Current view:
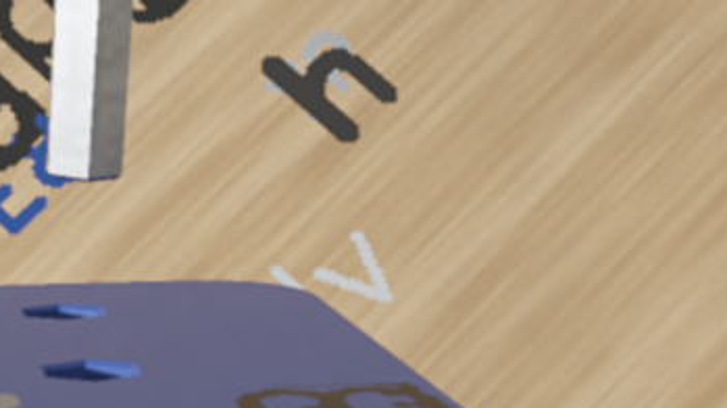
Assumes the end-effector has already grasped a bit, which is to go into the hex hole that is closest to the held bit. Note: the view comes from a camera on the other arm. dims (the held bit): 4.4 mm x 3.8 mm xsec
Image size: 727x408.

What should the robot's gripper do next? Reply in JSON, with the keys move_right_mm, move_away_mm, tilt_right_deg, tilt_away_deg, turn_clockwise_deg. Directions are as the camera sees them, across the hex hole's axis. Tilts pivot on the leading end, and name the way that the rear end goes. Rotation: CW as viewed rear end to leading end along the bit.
{"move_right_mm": 0.3, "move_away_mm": -3.2, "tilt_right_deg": -4, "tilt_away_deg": 6, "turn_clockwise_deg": -1}
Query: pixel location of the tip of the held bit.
(83, 174)
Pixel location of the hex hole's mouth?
(90, 370)
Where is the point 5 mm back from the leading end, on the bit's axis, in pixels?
(89, 78)
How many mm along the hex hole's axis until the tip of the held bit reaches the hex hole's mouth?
9.9 mm
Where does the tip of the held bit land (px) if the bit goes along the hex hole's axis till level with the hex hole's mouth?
(85, 358)
